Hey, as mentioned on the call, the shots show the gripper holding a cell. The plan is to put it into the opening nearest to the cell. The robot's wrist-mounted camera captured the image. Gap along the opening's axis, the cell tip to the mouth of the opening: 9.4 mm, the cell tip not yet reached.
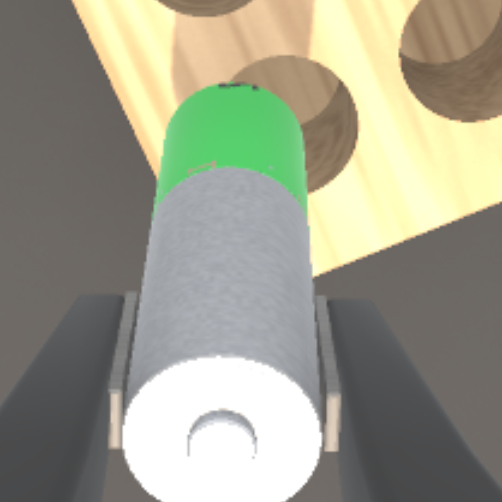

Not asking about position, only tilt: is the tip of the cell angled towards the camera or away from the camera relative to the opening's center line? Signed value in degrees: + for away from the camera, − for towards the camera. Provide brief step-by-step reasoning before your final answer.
Tip at (233, 146)
50 mm back along its center line: (225, 352)
If it were straight, that would be at (233, 291)
The difference has a component of 62.5 px away from the camera
At about 9.31 px/mm, that's 62.5 / 9.31 = 6.7 mm
Its tail end leans asin(6.7 / 50) = 8° that way, so its tip points towards the camera
So: -8
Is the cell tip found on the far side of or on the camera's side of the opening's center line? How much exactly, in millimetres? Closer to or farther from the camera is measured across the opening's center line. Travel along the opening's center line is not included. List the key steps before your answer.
Tip at (233, 146), opening at (285, 127)
Gap along the axis ≈ 9.4 mm
Pushed straight in, it lands at (234, 127)
Its miss has a component of 3.7 px towards the camera
Scale that way ≈ 7.07 px/mm
Offset = 3.7 / 7.07 = 0.5 mm
So: Camera's side, 0.5 mm
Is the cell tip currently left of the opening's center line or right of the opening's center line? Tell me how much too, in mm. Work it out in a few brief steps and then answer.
Tip at (233, 146), opening at (285, 127)
Gap along the axis ≈ 9.4 mm
Pushed straight in, it lands at (234, 127)
Its miss has a component of 51.2 px left
Scale that way ≈ 7.31 px/mm
Offset = 51.2 / 7.31 = 7.0 mm
So: Left, 7.0 mm
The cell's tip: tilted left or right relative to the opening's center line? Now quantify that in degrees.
Right, 1 degree
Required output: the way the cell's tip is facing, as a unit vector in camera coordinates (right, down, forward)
[0.00, -0.48, 0.88]
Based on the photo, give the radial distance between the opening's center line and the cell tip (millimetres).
7.0 mm
